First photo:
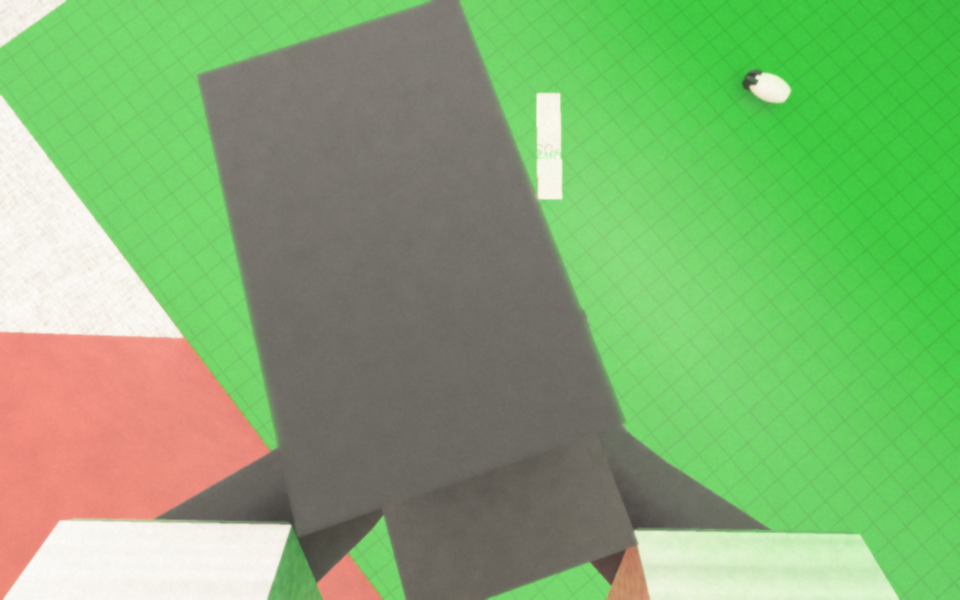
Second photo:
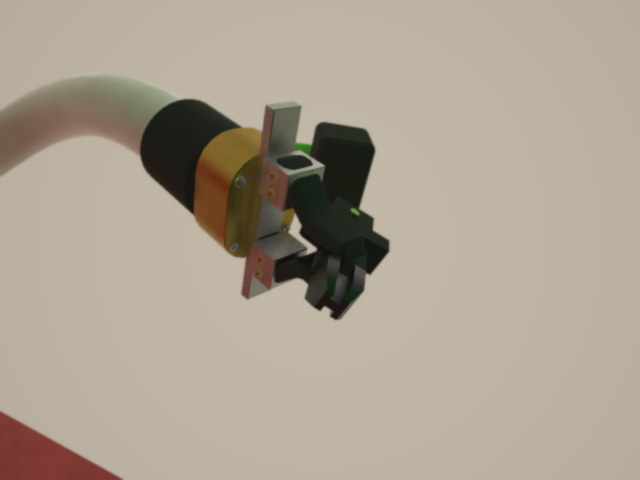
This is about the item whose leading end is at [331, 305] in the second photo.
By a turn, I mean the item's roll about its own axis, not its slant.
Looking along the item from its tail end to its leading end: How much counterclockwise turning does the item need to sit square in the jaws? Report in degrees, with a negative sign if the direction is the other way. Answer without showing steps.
-20

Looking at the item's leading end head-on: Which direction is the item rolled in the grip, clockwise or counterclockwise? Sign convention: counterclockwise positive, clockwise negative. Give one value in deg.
-20

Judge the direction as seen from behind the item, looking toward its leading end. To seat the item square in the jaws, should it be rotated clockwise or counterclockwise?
clockwise
